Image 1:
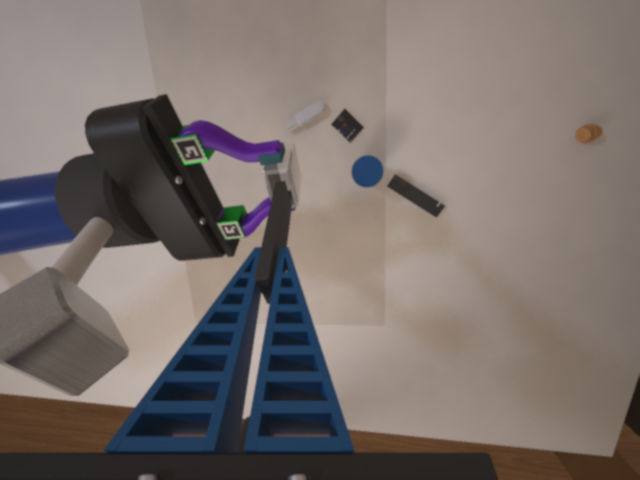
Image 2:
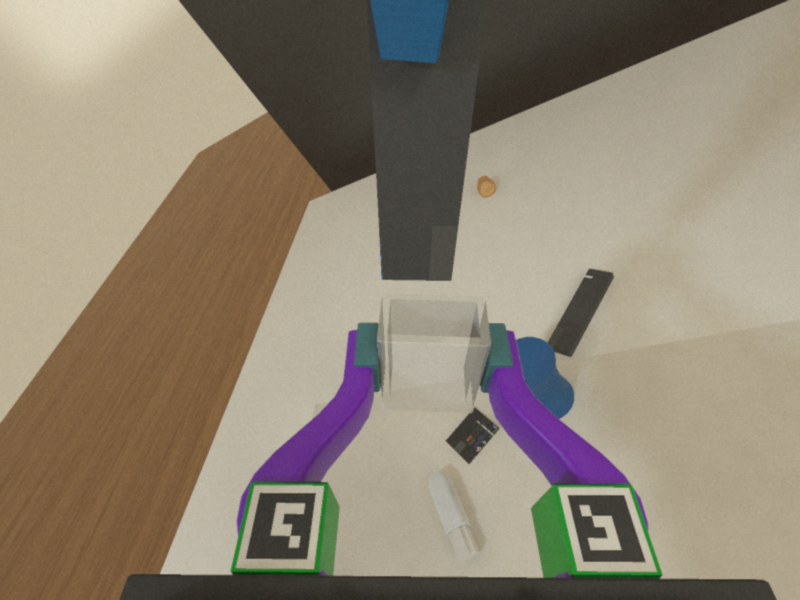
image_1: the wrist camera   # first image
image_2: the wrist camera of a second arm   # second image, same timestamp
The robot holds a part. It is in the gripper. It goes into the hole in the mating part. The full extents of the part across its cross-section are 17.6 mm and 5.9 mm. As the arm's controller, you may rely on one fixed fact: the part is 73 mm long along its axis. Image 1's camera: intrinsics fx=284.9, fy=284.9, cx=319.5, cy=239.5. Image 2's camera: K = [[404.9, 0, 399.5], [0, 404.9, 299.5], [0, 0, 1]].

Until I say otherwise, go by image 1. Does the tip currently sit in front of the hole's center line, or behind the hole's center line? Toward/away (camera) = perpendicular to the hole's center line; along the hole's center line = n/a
in front
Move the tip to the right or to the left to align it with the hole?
left
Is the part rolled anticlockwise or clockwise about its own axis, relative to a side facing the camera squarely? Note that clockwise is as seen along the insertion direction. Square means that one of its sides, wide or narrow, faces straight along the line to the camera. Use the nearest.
anticlockwise
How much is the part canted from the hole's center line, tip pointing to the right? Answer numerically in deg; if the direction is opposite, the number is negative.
0.0
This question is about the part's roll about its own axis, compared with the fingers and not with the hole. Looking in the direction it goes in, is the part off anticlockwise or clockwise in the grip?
anticlockwise
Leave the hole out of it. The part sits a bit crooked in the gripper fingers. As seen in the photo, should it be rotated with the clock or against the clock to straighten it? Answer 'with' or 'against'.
with
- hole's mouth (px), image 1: (281, 190)
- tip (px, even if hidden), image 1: (284, 193)
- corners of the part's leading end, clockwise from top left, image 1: (277, 182), (284, 181), (290, 203), (283, 204)
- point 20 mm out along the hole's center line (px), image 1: (277, 209)
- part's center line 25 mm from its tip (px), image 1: (279, 219)
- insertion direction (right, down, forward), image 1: [0.00, -0.68, 0.73]
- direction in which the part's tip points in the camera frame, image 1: [0.00, -0.68, 0.73]
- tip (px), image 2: (416, 274)
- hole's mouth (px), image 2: (433, 317)
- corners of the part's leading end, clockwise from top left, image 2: (385, 268), (447, 269), (447, 281), (384, 280)
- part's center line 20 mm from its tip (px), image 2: (418, 209)
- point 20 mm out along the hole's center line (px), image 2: (438, 262)
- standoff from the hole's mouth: 11.8 mm
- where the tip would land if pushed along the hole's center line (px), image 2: (415, 305)
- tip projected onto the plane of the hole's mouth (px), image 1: (285, 182)
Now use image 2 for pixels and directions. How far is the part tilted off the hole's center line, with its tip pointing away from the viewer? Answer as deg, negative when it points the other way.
0.0
